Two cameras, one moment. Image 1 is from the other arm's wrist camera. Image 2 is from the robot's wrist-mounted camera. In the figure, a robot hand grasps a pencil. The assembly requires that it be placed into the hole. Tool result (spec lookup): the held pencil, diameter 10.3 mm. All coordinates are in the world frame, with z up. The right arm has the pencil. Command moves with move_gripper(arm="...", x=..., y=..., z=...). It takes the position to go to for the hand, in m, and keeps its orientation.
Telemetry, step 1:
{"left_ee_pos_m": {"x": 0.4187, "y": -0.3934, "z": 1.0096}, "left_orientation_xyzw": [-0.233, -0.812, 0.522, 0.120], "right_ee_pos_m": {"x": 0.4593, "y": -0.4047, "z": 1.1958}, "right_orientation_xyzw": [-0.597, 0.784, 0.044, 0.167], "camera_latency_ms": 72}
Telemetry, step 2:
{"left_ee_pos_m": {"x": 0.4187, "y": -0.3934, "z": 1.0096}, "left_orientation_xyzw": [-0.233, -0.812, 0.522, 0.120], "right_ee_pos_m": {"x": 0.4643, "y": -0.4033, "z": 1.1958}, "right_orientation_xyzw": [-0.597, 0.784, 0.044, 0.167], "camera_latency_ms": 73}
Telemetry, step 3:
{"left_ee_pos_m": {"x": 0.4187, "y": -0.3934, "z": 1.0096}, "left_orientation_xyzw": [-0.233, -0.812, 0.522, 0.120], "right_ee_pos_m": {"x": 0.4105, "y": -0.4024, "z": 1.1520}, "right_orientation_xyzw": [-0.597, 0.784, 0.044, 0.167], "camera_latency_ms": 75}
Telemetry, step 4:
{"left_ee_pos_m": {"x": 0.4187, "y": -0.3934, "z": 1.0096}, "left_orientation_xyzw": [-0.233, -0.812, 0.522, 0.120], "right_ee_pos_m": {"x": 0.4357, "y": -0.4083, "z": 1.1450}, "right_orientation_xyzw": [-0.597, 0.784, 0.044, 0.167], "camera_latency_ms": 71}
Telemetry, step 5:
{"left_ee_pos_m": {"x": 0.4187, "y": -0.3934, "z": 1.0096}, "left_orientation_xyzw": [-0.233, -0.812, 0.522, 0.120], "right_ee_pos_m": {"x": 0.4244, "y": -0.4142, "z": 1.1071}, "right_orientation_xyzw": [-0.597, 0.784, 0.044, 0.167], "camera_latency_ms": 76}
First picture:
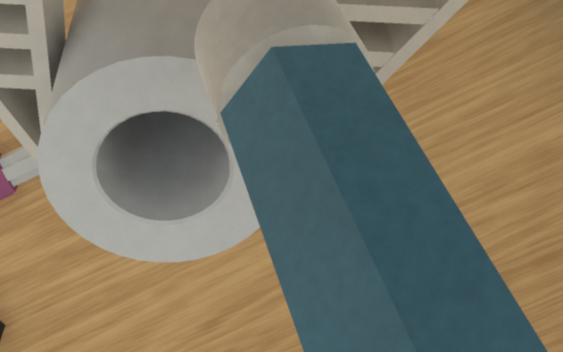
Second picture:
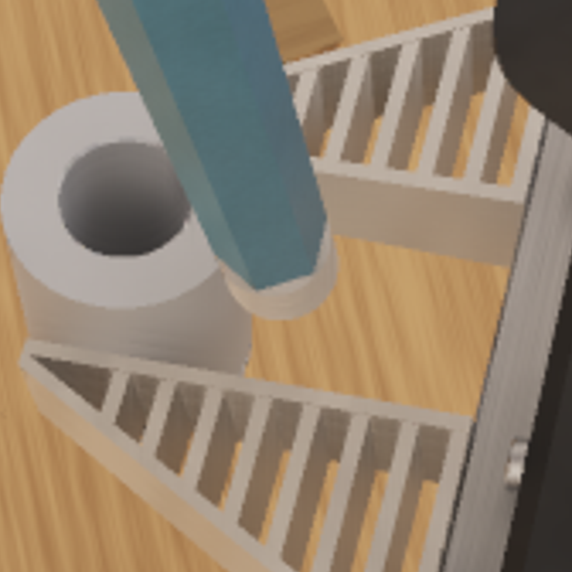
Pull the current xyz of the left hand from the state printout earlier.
{"x": 0.4187, "y": -0.3934, "z": 1.0096}
